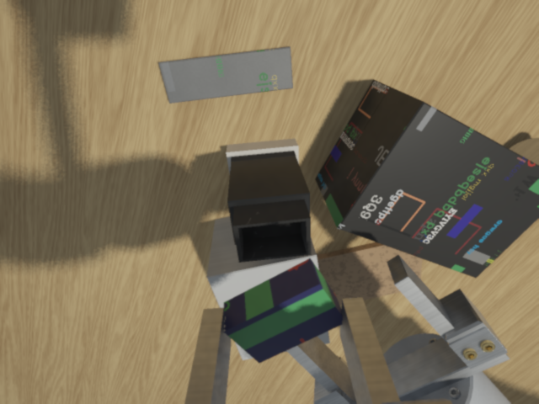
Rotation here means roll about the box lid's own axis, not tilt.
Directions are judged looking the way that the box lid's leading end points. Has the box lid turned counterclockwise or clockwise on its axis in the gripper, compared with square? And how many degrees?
25° counterclockwise
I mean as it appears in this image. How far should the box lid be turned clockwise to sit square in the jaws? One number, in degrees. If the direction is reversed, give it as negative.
25
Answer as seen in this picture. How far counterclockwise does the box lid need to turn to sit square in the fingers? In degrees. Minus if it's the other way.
-25
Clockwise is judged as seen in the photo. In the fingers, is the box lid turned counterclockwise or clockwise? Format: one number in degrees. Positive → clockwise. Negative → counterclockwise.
-25
